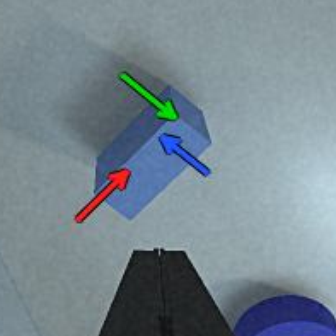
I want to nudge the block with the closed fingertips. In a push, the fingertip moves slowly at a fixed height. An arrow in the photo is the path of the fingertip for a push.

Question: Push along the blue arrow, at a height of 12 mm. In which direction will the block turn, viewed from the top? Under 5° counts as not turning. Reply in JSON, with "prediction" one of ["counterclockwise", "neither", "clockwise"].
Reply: {"prediction": "counterclockwise"}

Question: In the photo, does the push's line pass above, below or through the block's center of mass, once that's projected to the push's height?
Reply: Above it

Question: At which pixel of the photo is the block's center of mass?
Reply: (150, 151)

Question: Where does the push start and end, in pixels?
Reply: From (206, 172) to (163, 138)
